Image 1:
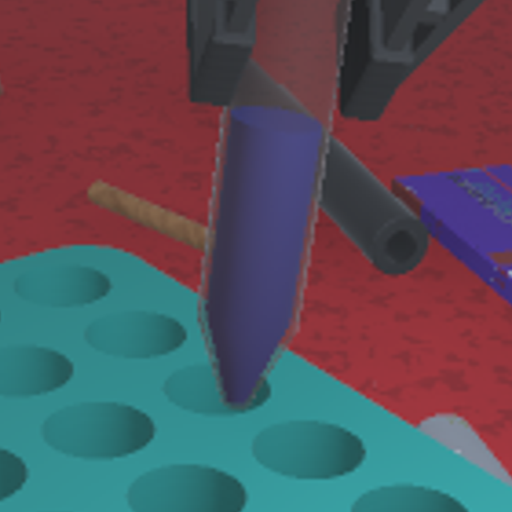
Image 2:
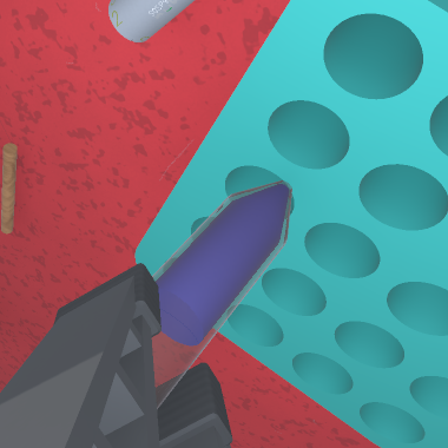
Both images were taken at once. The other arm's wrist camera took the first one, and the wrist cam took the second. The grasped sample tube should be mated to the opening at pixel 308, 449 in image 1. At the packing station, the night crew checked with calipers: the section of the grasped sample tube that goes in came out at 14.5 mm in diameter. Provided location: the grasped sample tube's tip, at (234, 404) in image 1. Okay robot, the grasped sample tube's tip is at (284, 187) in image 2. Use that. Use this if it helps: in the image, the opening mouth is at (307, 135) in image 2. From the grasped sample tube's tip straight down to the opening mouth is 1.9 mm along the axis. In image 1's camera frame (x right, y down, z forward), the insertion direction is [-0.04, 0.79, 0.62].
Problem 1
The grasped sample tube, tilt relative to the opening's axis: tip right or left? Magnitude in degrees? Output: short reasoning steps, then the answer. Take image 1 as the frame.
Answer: Tip at (234, 404)
50 mm back along its center line: (286, 51)
If it were straight, that would be at (246, 57)
The difference has a component of 39.2 px right
At about 7.79 px/mm, that's 39.2 / 7.79 = 5.0 mm
Its rear end leans asin(5.0 / 50) = 6° that way, so its tip points left
Final answer: 6° left
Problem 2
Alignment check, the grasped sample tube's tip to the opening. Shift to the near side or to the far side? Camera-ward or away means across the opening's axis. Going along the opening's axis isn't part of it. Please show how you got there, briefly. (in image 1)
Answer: Image 1: tip at (234, 404), opening at (308, 449)
Image 2: tip at (284, 187), opening at (307, 135)
Let g be the gap along the axis, d the offset away from image 1's camera, and s the offset to the right in image 1
s ≈ -11.0 mm
In image 1 it looks 5.8 mm out along the axis: 0.86 g + 0.51 d + 0.01 s = 5.8
In image 2 it looks 1.1 mm across the axis (right is positive): -0.75 d - 0.67 s = 1.1
Solving: g = 1.9 mm, d = 8.4 mm
Final answer: Near side
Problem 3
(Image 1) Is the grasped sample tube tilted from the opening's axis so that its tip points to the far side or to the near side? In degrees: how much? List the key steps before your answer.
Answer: If it were straight, the grasped sample tube would be seen about 61° from end-on
It's seen about 66° from end-on
Its rear end leans 66 - 61 = 5° to the far side, so its tip points to the near side
Final answer: 5° to the near side
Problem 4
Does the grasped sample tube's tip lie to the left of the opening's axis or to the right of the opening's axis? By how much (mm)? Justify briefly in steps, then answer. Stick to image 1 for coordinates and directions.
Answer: Tip at (234, 404), opening at (308, 449)
Gap along the axis ≈ 1.9 mm
Pushed straight in, it lands at (234, 416)
Its miss has a component of 75.3 px left
Scale that way ≈ 6.86 px/mm
Offset = 75.3 / 6.86 = 11.0 mm
Final answer: 11.0 mm left
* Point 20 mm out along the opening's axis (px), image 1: (317, 321)
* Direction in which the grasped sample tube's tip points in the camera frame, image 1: [-0.14, 0.84, 0.53]
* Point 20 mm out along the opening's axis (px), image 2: (272, 198)
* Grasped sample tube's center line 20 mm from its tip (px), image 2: (236, 243)
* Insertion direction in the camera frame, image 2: [0.49, -0.58, 0.65]
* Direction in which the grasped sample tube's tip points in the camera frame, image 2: [0.61, -0.50, 0.62]
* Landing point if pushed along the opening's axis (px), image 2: (287, 182)
